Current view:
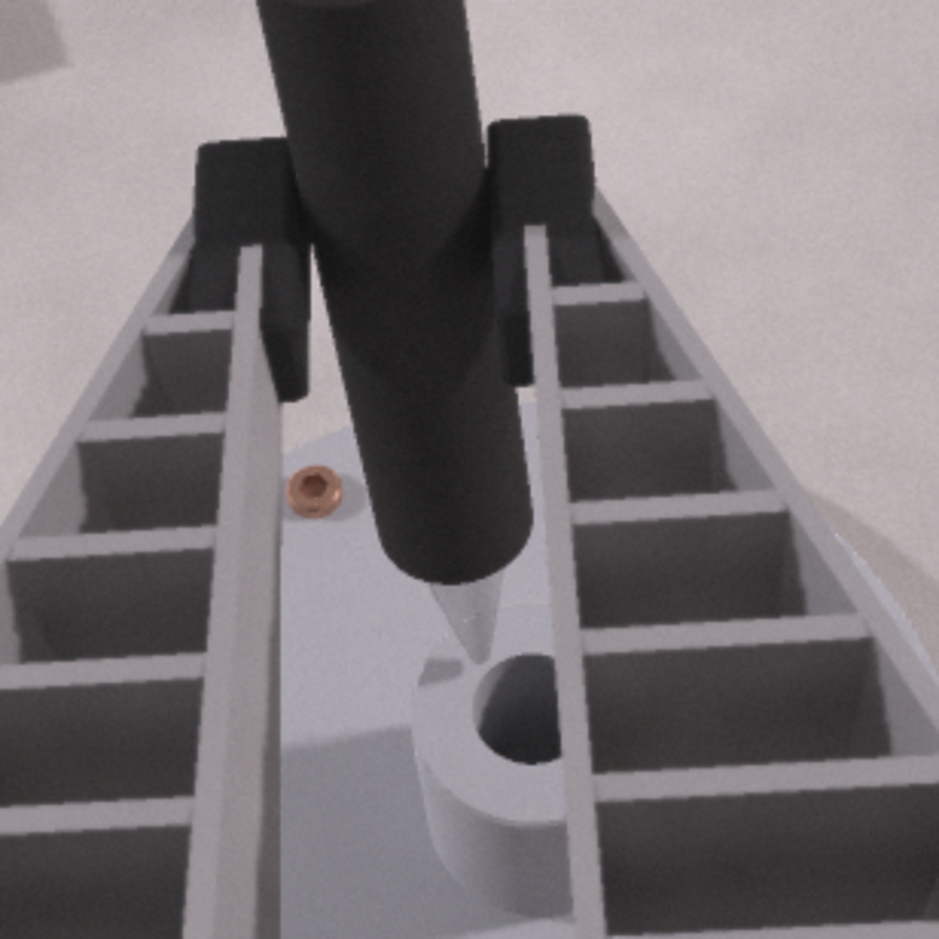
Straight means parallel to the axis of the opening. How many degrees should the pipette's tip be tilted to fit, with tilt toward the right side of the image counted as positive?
-2°

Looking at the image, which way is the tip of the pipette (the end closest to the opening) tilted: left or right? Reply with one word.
right

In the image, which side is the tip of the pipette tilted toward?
Right

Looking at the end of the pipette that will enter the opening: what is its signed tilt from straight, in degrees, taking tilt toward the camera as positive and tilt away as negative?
7°

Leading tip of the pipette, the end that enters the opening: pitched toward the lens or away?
Toward the lens

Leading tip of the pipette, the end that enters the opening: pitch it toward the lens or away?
Away

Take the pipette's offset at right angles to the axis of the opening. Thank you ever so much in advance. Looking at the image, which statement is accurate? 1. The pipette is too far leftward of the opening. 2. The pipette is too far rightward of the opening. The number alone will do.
1

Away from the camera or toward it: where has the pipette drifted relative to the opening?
Away from it

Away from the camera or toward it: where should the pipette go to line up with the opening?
Toward it
